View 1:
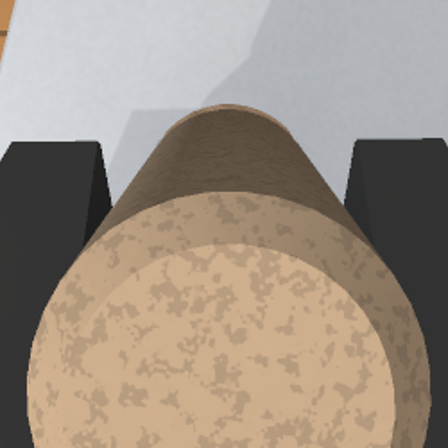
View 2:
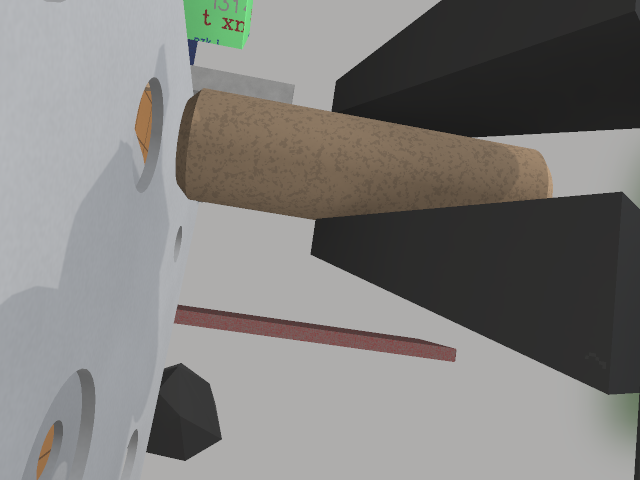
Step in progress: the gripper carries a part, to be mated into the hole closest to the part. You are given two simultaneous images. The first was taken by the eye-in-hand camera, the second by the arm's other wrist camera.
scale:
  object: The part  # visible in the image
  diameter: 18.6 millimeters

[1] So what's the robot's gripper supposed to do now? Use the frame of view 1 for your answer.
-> It's lined up and straight, so slide it straight in.
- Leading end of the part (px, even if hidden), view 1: (228, 193)
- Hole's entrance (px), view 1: (228, 186)
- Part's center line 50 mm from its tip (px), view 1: (228, 332)
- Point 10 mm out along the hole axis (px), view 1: (228, 201)
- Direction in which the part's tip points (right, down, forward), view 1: [-0.01, -0.03, 1.00]
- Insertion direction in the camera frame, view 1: [-0.01, -0.03, 1.00]
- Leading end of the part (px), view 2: (185, 142)
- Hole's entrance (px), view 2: (149, 136)
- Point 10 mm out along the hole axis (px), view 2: (209, 146)
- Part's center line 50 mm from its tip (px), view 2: (470, 192)
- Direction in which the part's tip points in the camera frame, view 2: [-0.98, -0.16, -0.11]
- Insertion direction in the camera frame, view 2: [-0.98, -0.16, -0.11]
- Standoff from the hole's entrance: 6 mm
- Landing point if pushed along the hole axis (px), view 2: (149, 136)
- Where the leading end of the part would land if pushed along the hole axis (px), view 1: (228, 185)
